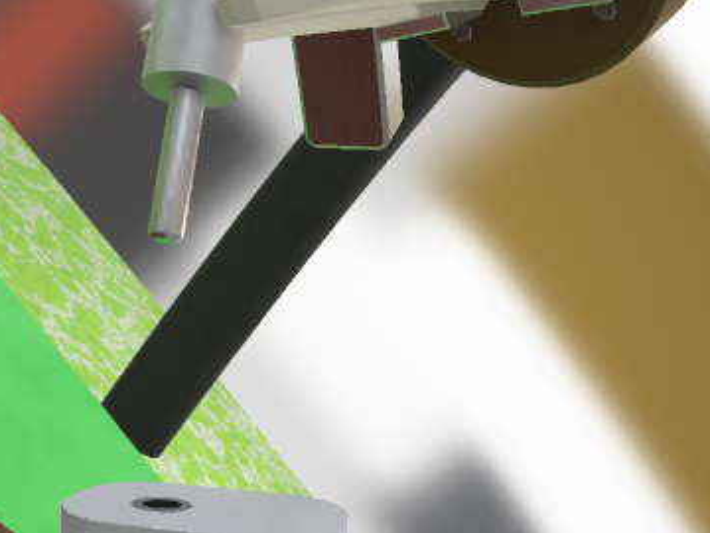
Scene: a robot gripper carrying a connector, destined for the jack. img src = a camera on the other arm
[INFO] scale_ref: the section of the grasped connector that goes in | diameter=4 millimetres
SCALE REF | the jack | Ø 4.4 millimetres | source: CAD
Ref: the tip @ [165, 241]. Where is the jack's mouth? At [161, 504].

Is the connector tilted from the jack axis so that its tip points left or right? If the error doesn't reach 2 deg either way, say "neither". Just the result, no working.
left
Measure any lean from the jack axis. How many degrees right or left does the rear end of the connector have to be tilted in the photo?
6° left.
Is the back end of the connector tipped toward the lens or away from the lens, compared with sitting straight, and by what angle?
Away from the lens, 4°
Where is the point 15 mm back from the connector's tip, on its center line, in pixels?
[185, 114]
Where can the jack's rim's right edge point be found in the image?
[181, 505]
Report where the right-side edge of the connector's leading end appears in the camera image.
[177, 242]
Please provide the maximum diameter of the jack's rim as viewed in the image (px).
39
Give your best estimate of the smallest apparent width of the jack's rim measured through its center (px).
9
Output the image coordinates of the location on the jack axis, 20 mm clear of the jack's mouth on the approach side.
[169, 323]
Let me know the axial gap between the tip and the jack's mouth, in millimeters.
29.0
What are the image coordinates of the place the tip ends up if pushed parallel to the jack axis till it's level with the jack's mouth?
[154, 502]
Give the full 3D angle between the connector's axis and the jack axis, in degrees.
7
